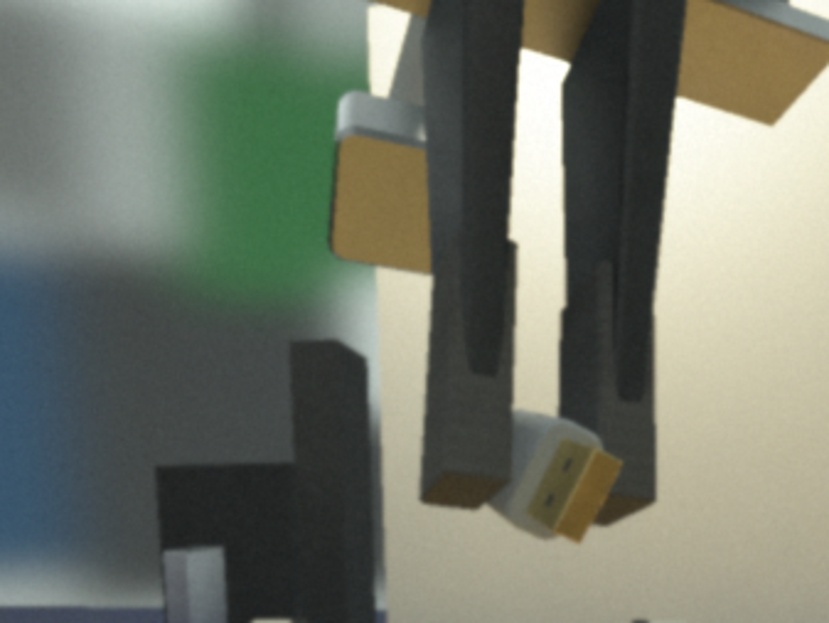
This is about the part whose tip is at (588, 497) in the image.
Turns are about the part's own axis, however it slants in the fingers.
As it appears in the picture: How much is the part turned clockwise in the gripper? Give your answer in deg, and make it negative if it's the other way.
17.1

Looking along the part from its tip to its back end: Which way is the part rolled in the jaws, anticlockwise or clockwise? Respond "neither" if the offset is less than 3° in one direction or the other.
Clockwise

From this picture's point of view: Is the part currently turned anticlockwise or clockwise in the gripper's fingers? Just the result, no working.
Clockwise

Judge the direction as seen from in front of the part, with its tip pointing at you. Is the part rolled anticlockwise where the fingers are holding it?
No

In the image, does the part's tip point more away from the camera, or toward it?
Toward
